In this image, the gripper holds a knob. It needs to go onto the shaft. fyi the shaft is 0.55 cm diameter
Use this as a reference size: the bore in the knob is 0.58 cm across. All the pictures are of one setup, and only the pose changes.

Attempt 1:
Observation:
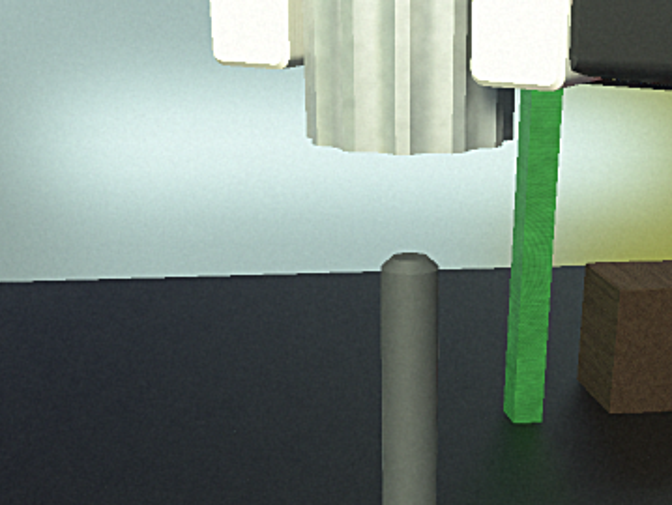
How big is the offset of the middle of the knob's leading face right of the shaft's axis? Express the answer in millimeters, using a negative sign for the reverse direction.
0

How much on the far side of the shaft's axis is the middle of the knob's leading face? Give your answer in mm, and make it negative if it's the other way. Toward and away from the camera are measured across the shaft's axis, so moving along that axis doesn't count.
0

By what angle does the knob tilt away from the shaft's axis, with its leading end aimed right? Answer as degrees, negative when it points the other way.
0

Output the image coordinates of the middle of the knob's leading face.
[409, 137]

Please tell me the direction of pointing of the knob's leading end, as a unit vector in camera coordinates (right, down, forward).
[0.00, 0.91, 0.42]

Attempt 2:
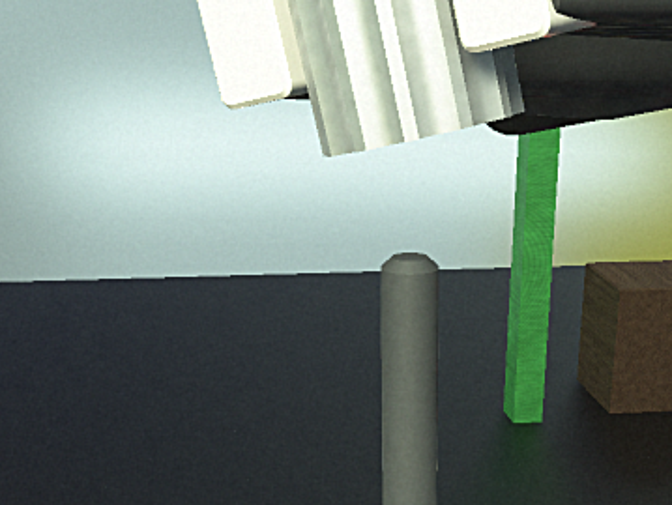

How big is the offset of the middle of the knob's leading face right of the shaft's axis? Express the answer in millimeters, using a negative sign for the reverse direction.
1

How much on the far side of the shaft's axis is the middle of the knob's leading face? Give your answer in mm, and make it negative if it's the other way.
1

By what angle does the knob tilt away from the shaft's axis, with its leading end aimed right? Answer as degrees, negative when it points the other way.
12

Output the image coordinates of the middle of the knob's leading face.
[423, 134]

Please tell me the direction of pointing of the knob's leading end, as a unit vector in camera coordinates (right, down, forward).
[0.21, 0.93, 0.30]

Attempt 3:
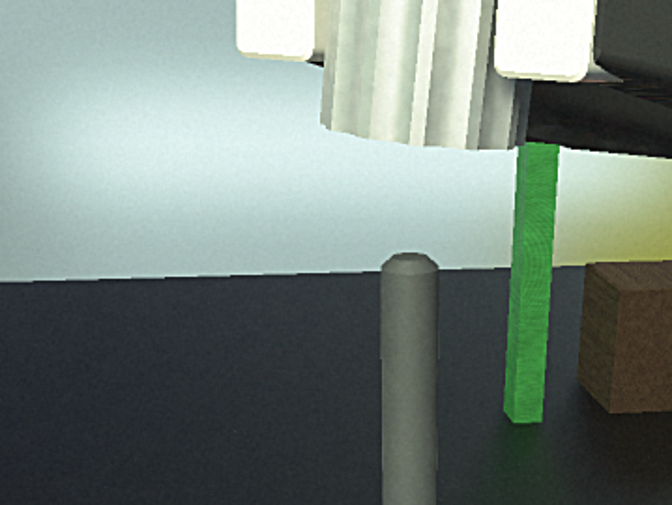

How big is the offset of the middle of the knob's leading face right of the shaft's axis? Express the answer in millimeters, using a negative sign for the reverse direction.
1

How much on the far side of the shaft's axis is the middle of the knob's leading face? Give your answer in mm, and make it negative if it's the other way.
1

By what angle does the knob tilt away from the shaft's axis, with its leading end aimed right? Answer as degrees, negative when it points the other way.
-6

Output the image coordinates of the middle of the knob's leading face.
[422, 134]

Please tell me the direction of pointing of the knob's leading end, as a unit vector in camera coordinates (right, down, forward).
[-0.10, 0.92, 0.38]

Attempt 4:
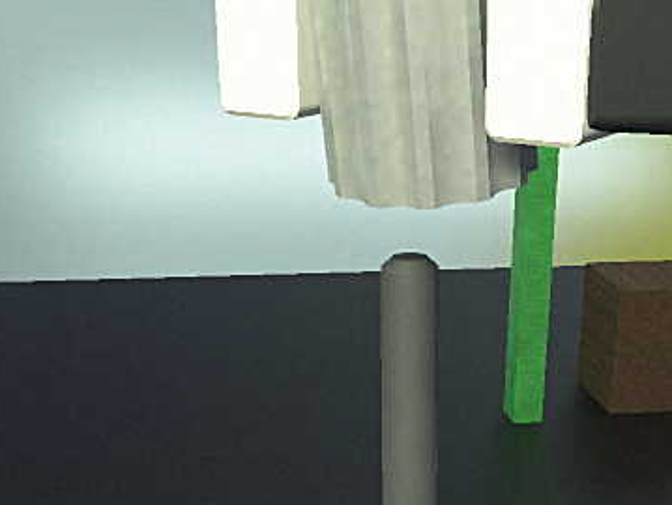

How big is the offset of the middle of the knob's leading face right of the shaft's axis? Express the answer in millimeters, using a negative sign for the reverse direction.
2

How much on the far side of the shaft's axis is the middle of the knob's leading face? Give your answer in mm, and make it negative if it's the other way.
-3

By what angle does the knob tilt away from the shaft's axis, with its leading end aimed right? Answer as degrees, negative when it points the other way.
5

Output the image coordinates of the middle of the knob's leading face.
[433, 173]

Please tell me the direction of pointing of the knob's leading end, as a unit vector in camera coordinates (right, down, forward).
[0.08, 0.84, 0.54]

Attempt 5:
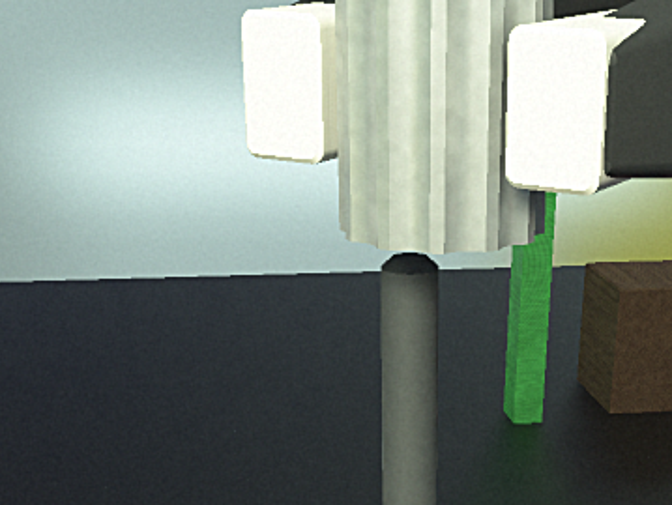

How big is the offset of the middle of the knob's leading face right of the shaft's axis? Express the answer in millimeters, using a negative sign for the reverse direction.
3

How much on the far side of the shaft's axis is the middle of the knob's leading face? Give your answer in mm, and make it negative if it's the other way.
-2

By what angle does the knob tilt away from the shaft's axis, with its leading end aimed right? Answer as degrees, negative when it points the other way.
0

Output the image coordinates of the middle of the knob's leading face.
[441, 230]

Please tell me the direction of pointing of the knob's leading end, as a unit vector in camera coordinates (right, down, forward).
[0.00, 0.91, 0.42]

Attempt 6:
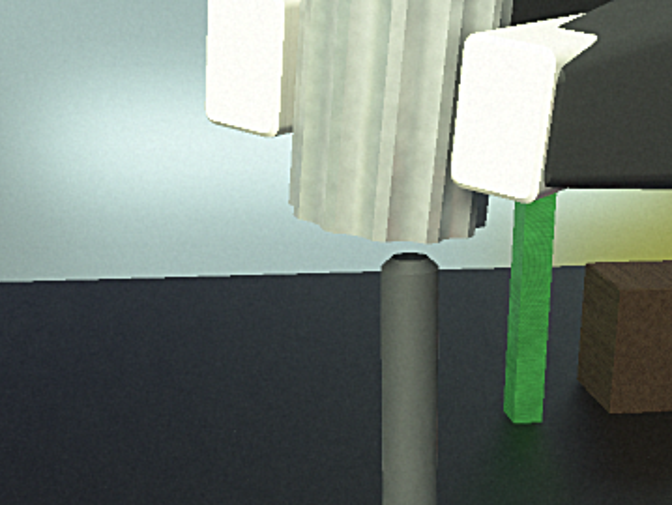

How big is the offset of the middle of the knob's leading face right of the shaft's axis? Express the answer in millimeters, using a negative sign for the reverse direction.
-2

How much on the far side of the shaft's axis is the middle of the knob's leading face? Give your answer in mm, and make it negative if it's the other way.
3

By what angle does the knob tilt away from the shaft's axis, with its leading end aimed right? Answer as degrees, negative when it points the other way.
-5

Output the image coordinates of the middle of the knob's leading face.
[387, 213]

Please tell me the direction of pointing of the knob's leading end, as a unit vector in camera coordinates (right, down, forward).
[-0.10, 0.87, 0.48]

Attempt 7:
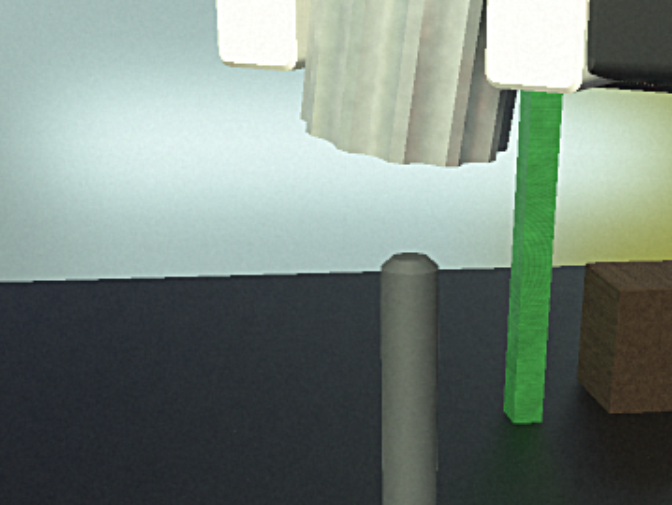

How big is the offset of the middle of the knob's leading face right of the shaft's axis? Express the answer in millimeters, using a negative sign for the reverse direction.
-1

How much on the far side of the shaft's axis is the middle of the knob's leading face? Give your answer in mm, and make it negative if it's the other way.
-1

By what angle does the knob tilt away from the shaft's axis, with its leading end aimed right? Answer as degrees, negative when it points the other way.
-8

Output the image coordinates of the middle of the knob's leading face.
[404, 132]

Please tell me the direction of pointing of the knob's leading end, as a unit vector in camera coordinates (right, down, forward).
[-0.13, 0.84, 0.53]

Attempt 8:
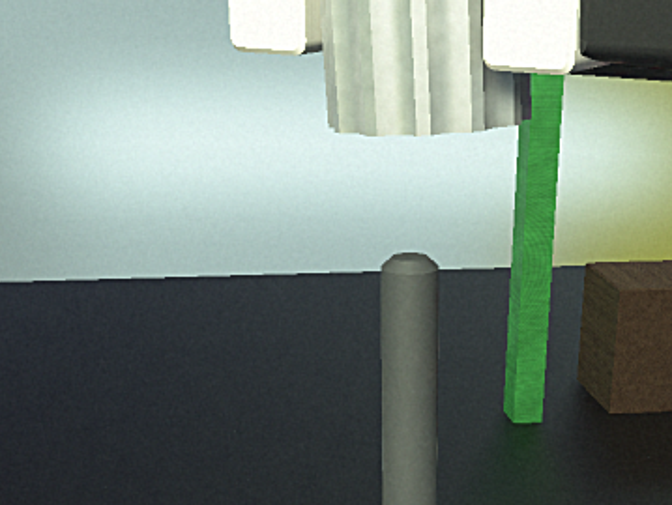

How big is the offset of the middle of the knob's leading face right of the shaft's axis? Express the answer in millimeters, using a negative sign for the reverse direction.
2

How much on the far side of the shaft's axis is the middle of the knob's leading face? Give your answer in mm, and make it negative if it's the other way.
3

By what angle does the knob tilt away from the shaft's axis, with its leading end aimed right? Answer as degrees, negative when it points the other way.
3

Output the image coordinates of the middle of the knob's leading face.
[429, 122]

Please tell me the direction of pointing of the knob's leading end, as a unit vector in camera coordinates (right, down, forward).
[0.05, 0.92, 0.39]
